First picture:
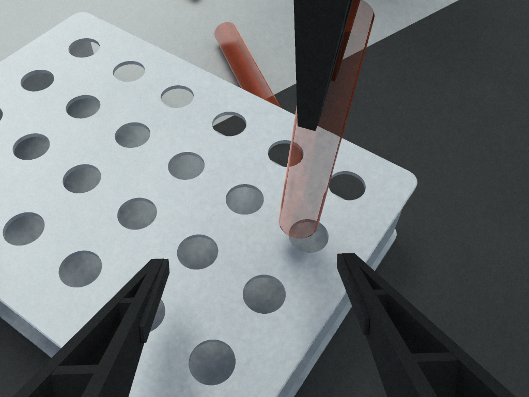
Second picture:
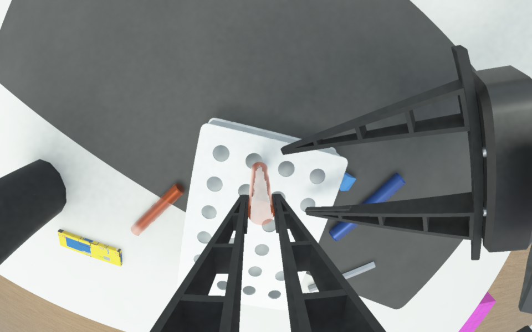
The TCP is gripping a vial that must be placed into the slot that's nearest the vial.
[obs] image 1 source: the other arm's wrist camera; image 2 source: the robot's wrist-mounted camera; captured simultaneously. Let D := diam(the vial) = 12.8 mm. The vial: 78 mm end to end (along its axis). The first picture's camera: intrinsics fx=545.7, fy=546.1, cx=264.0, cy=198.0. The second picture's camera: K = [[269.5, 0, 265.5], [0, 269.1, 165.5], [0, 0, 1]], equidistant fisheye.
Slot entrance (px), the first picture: (308, 235)
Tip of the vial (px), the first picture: (298, 223)
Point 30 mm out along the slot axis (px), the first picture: (317, 180)
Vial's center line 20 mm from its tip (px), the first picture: (306, 185)
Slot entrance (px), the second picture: (253, 161)
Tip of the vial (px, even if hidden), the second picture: (259, 169)
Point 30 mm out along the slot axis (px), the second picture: (253, 173)
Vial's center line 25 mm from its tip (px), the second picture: (259, 179)
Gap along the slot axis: 12 mm
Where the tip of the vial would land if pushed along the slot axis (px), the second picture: (259, 165)
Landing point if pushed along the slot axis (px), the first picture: (295, 242)
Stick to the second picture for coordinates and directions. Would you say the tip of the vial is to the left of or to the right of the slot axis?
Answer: Right
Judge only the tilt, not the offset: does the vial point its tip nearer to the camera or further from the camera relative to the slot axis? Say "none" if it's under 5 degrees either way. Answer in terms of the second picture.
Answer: none
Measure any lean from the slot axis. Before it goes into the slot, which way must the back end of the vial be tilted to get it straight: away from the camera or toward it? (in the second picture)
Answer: The back end must be tilted 3° away from the camera.
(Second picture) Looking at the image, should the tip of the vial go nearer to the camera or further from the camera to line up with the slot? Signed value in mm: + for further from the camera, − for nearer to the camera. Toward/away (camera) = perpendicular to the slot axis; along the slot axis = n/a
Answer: -3
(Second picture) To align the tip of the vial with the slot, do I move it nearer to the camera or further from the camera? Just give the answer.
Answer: Nearer
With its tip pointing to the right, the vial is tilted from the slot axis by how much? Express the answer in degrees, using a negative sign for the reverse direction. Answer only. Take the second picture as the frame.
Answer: 0
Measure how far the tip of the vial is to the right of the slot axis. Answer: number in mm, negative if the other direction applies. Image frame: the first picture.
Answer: -4
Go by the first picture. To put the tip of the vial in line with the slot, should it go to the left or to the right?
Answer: Right
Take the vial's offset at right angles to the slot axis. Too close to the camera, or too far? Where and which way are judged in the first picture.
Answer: Too close.
